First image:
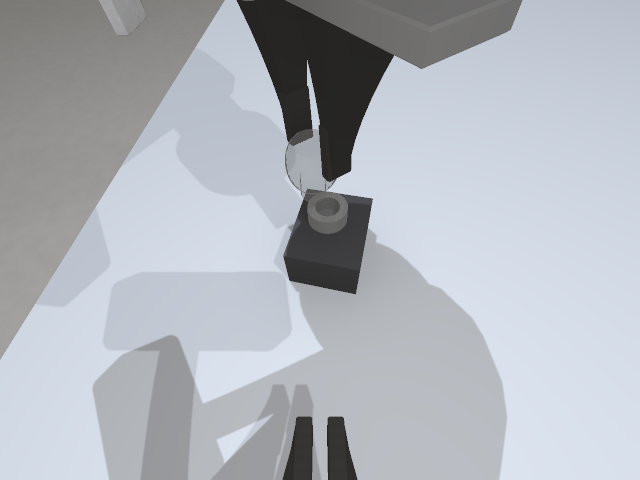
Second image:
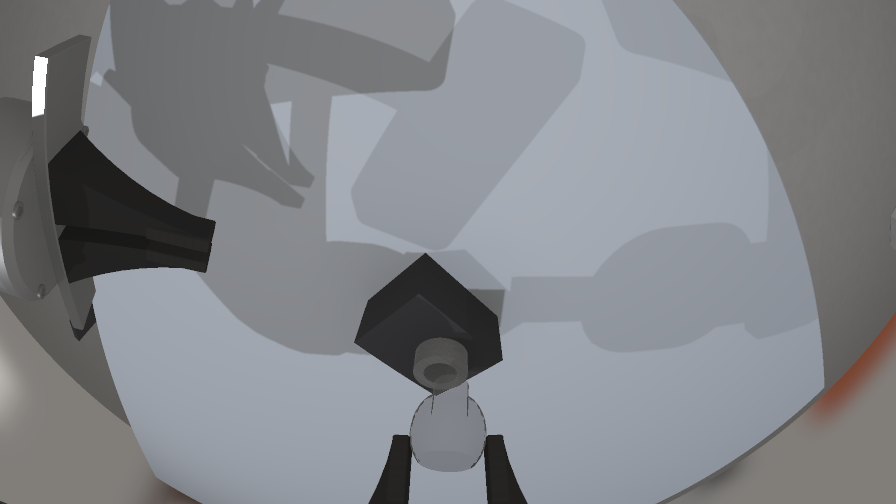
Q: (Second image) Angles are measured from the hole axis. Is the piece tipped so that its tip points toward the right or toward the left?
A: Its tip points toward the right.
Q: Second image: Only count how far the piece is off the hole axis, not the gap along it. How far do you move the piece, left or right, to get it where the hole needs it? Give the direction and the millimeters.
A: 4.2 mm left
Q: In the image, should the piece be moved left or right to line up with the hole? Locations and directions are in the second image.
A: Left
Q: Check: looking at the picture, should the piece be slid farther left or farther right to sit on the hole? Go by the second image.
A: Farther left
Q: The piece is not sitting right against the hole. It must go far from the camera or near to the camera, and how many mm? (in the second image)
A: Far from the camera, by 5.3 mm.
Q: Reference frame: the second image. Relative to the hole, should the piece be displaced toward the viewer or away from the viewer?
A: Away from the viewer
